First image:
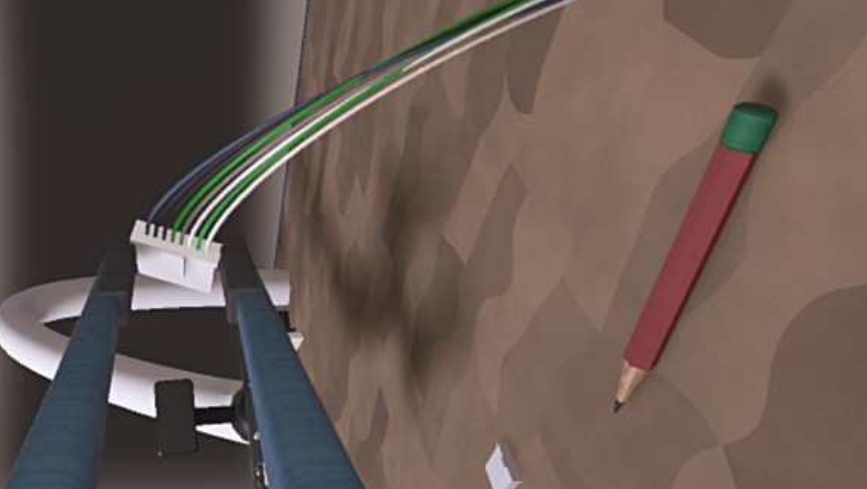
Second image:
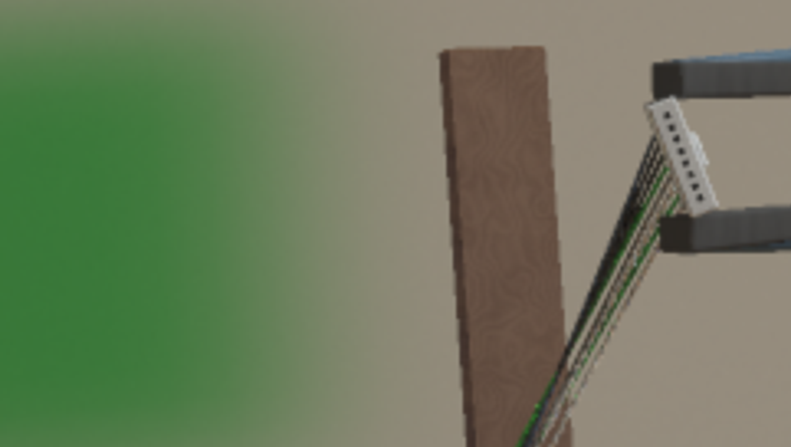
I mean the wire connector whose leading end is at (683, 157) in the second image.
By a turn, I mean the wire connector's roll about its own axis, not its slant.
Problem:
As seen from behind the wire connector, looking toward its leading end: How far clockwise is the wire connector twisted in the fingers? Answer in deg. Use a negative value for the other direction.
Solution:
19

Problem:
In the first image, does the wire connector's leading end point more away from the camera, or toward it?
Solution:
Away
